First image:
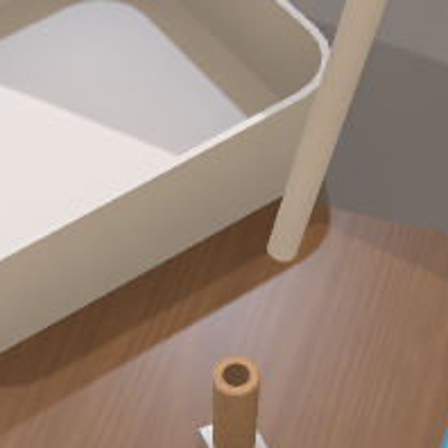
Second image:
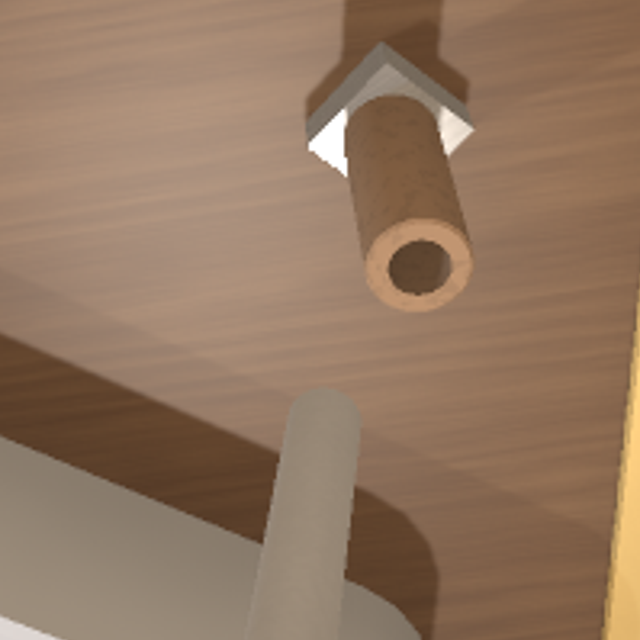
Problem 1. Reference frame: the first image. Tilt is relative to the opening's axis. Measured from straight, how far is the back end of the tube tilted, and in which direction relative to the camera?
5°, away from the camera

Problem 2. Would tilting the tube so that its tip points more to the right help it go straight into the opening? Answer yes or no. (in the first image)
yes

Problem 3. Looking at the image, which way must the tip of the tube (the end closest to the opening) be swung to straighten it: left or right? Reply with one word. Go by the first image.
right

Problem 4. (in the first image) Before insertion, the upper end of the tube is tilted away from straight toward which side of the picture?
Right

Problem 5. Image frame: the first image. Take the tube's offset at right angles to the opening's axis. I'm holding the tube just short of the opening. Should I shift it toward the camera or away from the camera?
I should shift it toward the camera.

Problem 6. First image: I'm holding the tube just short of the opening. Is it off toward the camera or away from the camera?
It's off away from the camera.

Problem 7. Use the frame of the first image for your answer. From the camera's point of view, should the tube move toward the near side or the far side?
Toward the near side.

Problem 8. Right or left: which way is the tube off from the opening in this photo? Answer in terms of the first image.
It's off to the right.
